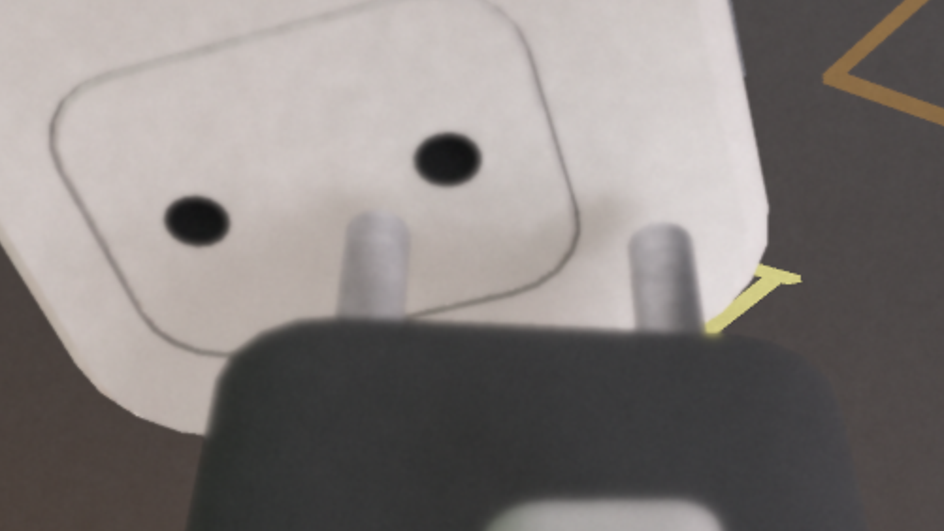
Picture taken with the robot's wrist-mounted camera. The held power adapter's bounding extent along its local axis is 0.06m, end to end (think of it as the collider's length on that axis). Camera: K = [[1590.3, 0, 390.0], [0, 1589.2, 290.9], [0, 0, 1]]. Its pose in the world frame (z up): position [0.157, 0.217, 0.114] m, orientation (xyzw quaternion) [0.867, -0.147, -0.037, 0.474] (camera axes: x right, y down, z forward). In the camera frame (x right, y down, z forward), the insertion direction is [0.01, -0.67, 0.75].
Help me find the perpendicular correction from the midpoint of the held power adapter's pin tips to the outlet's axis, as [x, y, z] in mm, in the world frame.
[-13.7, 2.3, -0.6]
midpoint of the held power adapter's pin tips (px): (518, 236)
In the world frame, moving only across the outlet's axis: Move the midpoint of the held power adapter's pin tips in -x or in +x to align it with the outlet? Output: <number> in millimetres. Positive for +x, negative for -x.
-13.7
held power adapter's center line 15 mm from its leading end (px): (520, 392)
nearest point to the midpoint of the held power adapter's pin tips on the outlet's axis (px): (316, 256)
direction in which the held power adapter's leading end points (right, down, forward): [0.06, -0.65, 0.76]
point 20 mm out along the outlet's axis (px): (307, 389)
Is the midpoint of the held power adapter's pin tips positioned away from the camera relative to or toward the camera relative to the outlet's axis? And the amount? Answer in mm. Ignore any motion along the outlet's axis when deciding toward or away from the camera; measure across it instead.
1.6 mm toward
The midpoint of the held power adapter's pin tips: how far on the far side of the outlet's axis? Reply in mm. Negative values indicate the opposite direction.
-1.6
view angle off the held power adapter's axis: 39°
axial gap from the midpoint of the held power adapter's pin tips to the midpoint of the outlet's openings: 7.2 mm
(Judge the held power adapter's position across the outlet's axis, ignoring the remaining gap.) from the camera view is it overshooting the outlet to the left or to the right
to the right
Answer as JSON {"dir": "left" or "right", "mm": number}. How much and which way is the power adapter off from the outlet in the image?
{"dir": "right", "mm": 13.8}
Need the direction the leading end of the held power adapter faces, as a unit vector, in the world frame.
[0.04, -0.30, -0.95]
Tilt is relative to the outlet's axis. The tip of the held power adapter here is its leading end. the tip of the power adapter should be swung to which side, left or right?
left
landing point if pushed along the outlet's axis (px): (513, 171)
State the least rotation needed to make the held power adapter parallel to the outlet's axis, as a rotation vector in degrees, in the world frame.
[2, 2, -1]
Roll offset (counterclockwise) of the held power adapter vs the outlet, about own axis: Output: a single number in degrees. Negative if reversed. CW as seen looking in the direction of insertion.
-18
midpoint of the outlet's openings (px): (320, 191)
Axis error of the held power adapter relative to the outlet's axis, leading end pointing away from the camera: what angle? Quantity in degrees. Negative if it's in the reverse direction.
1
